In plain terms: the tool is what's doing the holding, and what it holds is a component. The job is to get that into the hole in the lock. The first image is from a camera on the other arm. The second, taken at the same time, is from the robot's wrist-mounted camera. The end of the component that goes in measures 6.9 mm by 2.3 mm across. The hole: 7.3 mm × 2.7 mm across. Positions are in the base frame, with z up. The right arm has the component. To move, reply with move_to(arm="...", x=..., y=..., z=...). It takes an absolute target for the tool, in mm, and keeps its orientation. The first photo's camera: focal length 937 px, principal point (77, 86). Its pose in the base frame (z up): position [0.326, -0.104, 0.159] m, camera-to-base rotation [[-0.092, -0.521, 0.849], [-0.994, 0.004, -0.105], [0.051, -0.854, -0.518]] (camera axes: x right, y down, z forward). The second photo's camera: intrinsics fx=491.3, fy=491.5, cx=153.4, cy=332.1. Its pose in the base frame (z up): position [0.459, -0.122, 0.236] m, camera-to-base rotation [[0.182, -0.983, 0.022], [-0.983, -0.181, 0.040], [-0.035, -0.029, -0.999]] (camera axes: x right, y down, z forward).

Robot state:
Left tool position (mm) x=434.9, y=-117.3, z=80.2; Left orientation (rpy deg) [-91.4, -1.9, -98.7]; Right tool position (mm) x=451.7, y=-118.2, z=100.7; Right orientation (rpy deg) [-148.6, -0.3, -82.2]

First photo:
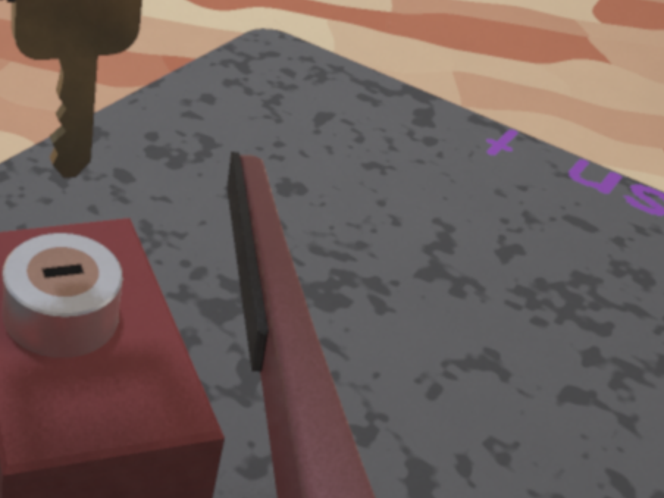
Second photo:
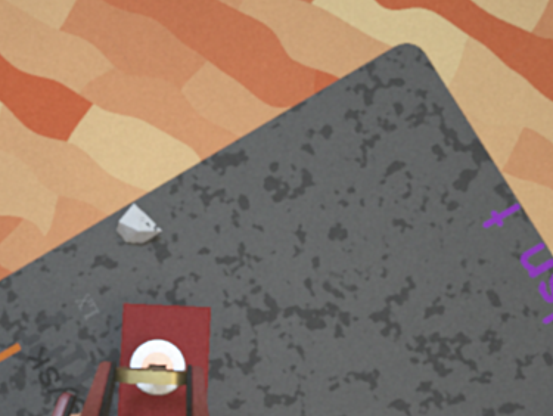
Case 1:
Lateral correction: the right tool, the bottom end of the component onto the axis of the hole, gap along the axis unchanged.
move_to(arm="right", x=451.7, y=-118.2, z=100.7)
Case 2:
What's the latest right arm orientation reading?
[-148.6, -0.3, -82.2]
